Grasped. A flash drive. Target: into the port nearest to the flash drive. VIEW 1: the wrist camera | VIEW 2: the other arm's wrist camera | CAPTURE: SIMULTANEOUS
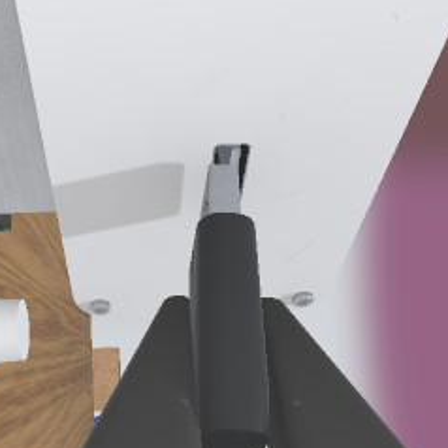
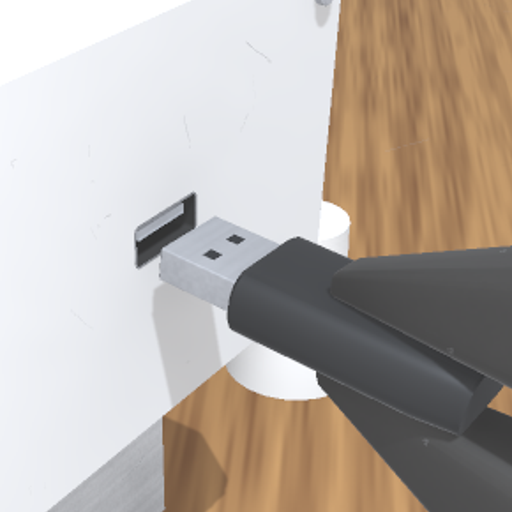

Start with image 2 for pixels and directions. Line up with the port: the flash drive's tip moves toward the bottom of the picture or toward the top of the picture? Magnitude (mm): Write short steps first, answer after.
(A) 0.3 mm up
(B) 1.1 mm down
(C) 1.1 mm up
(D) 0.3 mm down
Tip at (186, 246), port at (166, 229)
Gap along the axis ≈ 2.7 mm
Pushed straight in, it lands at (170, 240)
Its miss has a component of 9.0 px toward the bottom of the picture
Scale that way ≈ 7.96 px/mm
Offset = 9.0 / 7.96 = 1.1 mm
So: C
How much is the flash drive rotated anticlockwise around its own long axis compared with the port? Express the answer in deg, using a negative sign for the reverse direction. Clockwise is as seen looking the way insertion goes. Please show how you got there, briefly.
Across its tip, its midline runs from (185, 262) to (188, 230)
Matched to the port, that would run from (185, 261) to (187, 231)
So it's rolled about 2° clockwise
So: -2
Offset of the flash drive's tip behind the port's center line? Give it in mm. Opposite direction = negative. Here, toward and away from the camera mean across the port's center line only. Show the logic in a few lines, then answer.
Image 2: tip at (186, 246), port at (166, 229)
Image 1: tip at (218, 192), port at (227, 176)
Let g be the gap along the axis, d the offset away from image 2's camera, and s the offset downward in image 2
s ≈ 1.1 mm
In image 2 it looks 3.2 mm out along the axis: 0.84 g + 0.54 d = 3.2
In image 1 it looks -2.0 mm across the axis (right is positive): -0.74 d - 0.67 s = -2.0
Solving: g = 2.7 mm, d = 1.7 mm
So: 1.7
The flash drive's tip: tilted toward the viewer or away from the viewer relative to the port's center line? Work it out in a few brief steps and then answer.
Tip at (186, 246)
30 mm back along its center line: (387, 338)
If it were straight, that would be at (391, 318)
The difference has a component of 4.4 px away from the viewer
At about 2.84 px/mm, that's 4.4 / 2.84 = 1.5 mm
Its rear end leans asin(1.5 / 30) = 3° that way, so its tip points toward the viewer
So: Toward
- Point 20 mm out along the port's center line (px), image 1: (245, 273)
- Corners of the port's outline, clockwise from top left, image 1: (215, 146), (249, 144), (238, 203), (208, 204)
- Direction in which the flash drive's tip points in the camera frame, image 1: [0.06, -0.83, 0.56]
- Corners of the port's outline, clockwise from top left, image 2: (135, 230), (194, 192), (194, 229), (137, 268)
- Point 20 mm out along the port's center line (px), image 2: (297, 275)
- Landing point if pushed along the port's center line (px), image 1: (216, 180)
